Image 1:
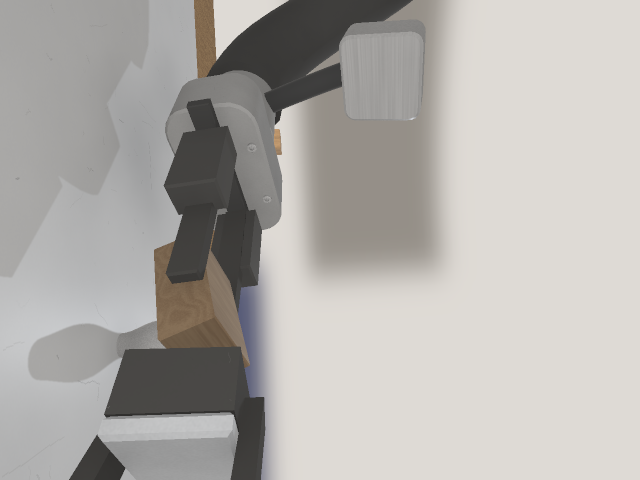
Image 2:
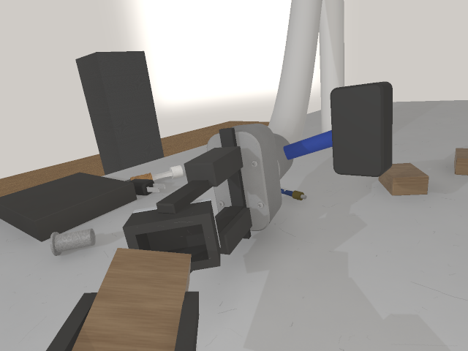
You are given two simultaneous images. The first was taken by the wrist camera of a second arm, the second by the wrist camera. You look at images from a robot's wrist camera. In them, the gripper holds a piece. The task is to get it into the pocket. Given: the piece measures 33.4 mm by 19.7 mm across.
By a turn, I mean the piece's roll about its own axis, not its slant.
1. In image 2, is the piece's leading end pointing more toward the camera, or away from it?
Away

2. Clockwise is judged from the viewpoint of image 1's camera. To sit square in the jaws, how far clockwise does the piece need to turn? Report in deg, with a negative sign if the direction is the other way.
5

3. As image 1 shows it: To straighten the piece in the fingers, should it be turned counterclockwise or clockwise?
Clockwise

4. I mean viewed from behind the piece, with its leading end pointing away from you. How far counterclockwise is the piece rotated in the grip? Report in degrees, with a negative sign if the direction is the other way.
-5
